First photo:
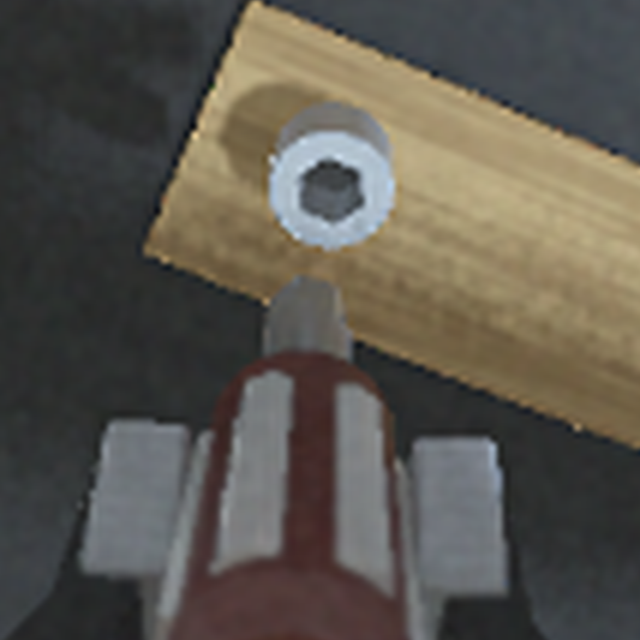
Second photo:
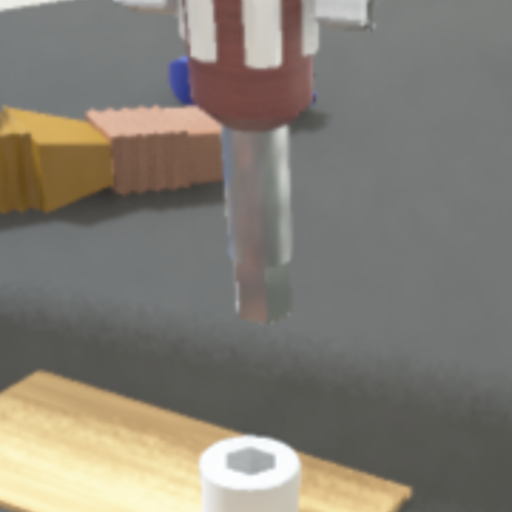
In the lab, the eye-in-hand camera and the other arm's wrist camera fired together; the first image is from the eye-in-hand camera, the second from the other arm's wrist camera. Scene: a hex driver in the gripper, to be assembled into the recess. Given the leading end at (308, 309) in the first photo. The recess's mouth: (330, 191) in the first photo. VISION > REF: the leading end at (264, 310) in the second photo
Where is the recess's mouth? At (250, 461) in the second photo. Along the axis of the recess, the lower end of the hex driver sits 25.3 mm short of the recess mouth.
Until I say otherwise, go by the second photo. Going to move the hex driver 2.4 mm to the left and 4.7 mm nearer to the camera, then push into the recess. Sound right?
No. Swing the hex driver's back end 3° to the right and 6° further from the camera, pivoting on its leading end. Twist it 7° clockwise, as seen from its back end. Then make that move, and slide it straight in.

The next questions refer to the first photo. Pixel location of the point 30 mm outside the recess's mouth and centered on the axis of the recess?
(321, 289)

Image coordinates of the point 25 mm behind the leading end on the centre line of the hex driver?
(303, 394)

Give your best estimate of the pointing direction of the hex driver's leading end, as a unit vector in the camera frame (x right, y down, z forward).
[0.05, -0.17, 0.98]

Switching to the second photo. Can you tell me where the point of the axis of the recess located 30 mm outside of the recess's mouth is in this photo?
(248, 294)

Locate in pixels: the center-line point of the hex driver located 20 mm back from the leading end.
(257, 190)

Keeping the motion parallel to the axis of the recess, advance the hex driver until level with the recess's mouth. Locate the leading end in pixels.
(264, 446)

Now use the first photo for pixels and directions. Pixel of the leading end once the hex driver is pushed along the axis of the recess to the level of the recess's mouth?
(317, 225)
